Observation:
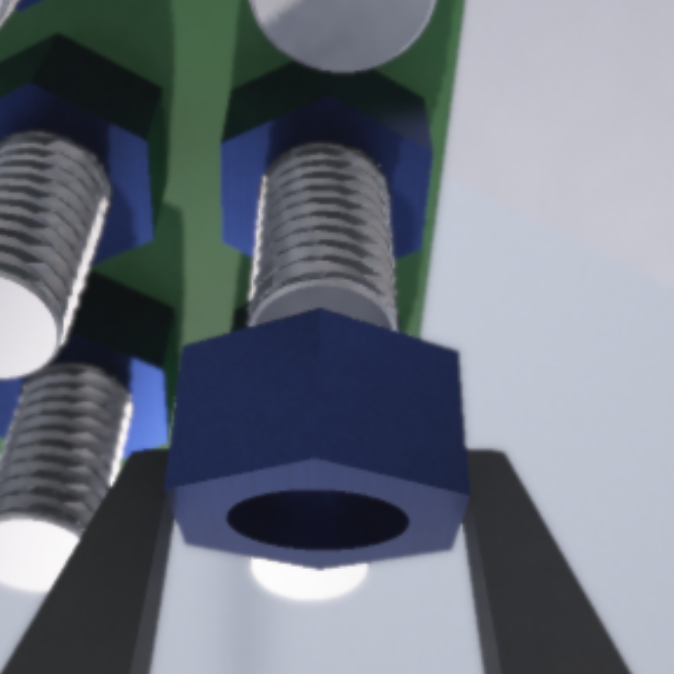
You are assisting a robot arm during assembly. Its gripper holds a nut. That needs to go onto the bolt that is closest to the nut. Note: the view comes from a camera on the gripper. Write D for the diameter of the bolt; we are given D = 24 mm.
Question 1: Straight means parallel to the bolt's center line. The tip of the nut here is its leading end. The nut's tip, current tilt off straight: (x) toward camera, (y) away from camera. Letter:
x

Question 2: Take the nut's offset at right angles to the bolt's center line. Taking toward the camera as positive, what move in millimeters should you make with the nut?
1.1 mm
